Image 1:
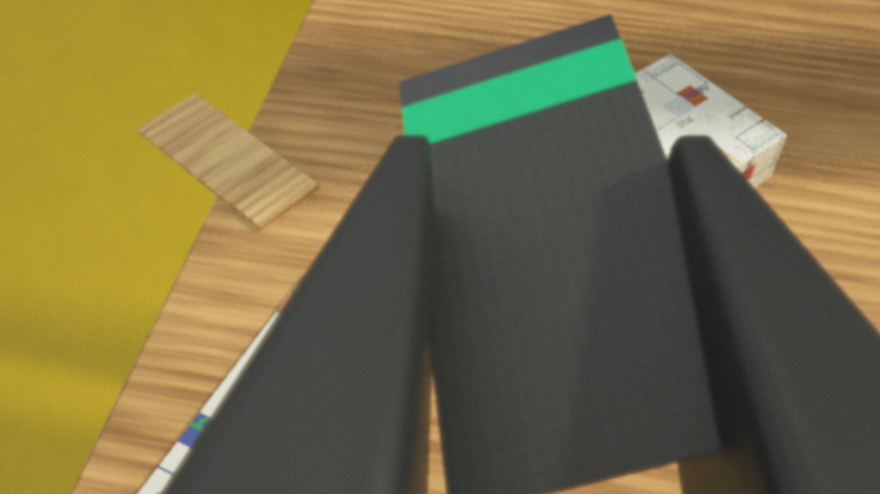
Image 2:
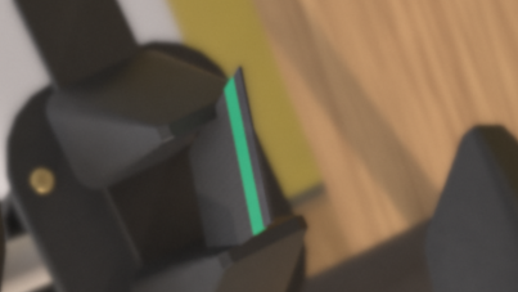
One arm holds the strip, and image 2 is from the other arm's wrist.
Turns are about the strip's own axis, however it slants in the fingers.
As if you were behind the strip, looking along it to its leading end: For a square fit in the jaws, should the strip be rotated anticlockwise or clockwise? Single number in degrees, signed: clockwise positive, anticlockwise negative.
16
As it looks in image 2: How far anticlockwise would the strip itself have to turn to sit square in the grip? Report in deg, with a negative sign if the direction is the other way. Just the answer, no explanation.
16
